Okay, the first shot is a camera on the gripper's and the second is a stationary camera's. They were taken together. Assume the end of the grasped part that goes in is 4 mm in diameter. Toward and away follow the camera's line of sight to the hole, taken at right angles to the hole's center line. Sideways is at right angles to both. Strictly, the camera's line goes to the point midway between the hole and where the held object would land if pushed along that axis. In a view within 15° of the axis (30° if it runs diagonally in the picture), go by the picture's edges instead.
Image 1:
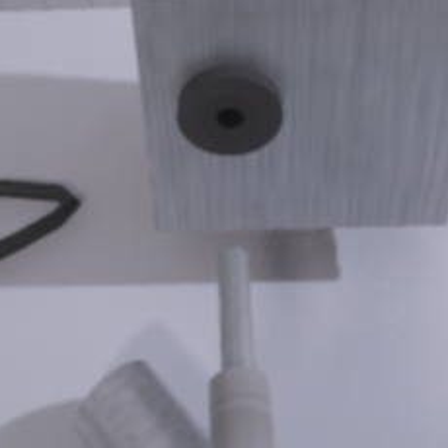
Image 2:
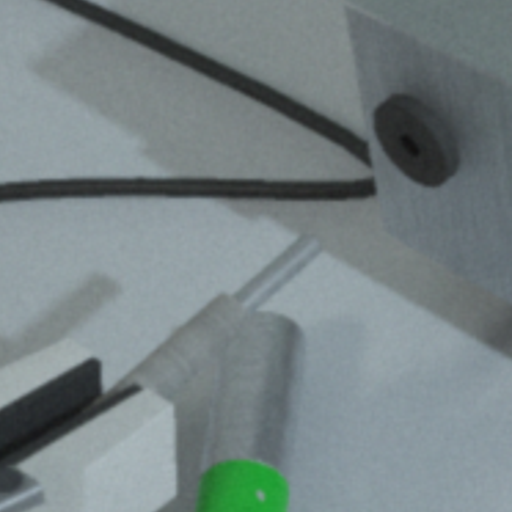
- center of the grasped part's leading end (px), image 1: (232,253)
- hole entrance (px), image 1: (229,118)
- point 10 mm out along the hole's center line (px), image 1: (229,166)
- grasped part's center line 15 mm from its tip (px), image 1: (238,359)
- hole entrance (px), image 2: (409,145)
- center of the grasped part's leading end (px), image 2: (314,241)
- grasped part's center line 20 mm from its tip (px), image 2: (225,319)
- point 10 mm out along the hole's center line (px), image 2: (366,180)
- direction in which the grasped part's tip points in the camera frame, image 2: [0.59, -0.57, 0.57]
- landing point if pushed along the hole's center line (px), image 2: (413,160)
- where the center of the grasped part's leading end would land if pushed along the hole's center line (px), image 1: (232,133)
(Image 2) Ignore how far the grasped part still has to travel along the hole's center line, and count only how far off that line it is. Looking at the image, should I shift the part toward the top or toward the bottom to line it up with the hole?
Shift it toward the top of the image.
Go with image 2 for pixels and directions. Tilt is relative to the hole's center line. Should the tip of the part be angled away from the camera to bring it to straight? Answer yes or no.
no
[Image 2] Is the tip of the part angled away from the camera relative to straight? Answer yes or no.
yes
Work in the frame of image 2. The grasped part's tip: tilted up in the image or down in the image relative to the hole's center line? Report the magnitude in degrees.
2 deg up
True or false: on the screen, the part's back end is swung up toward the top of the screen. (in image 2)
False
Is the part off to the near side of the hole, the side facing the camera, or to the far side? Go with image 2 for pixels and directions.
far
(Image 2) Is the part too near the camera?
No
